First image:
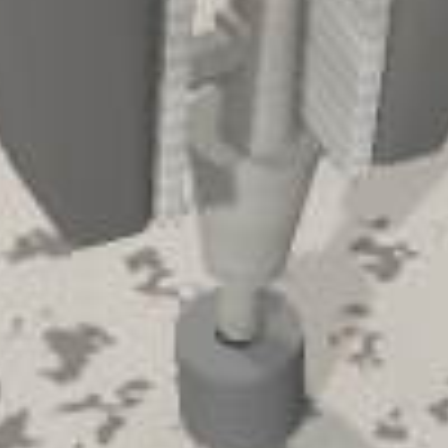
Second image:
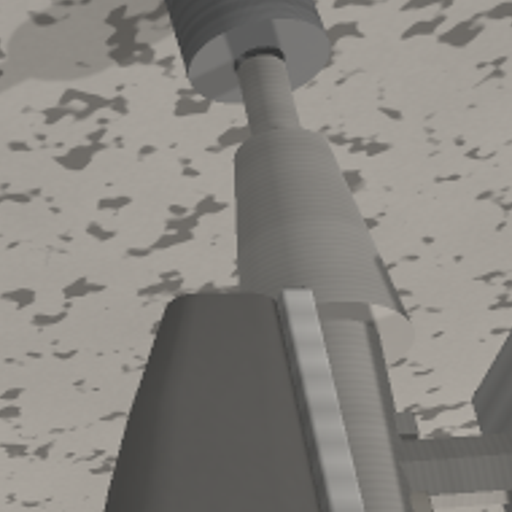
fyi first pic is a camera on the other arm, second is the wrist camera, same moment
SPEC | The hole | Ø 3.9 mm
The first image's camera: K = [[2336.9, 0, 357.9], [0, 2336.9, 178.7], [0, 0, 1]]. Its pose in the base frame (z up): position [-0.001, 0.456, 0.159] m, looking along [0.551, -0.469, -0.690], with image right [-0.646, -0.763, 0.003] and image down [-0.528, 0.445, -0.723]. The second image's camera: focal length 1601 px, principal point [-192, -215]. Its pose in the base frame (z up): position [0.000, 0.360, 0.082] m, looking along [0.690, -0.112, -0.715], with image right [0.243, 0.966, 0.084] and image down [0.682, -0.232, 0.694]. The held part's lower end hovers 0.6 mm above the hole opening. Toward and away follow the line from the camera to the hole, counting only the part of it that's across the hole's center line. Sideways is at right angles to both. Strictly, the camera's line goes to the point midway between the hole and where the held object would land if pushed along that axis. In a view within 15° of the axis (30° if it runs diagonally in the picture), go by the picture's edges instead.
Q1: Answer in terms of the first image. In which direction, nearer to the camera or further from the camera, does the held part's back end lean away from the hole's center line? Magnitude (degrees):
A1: 1° further
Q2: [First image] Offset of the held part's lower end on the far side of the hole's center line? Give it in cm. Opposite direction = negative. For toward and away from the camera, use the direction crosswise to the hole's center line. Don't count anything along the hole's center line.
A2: 0.00
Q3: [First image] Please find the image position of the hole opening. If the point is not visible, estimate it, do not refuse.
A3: [238, 330]
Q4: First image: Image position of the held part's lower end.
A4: [238, 325]
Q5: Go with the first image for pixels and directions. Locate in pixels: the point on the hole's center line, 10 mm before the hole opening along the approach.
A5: [234, 248]
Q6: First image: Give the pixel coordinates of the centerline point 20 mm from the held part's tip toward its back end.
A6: [253, 152]
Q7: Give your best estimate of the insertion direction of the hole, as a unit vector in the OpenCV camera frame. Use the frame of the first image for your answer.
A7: [0.00, 0.72, 0.69]
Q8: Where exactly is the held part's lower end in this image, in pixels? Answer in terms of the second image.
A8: [260, 68]
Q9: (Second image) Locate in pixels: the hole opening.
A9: [259, 62]
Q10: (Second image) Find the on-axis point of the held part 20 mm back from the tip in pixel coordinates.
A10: [317, 305]
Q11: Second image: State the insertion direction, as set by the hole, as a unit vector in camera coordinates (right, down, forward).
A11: [-0.08, -0.69, 0.72]
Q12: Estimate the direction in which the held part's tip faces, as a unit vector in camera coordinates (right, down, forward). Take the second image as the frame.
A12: [0.01, -0.69, 0.73]
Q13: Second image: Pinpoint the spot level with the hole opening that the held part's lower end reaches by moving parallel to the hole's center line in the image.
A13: [258, 62]
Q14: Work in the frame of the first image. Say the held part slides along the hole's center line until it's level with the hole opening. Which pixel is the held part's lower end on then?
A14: [238, 330]
